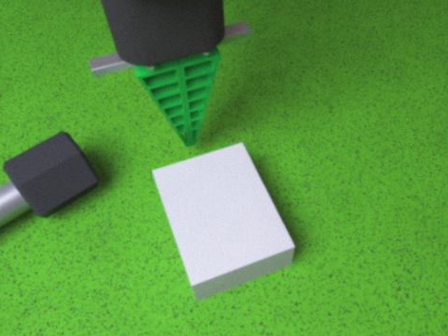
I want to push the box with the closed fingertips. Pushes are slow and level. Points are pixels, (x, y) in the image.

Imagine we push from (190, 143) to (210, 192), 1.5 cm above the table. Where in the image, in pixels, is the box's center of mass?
(220, 217)

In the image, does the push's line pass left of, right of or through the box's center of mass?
Through it

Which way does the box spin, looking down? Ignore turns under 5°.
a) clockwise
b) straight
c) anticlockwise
b
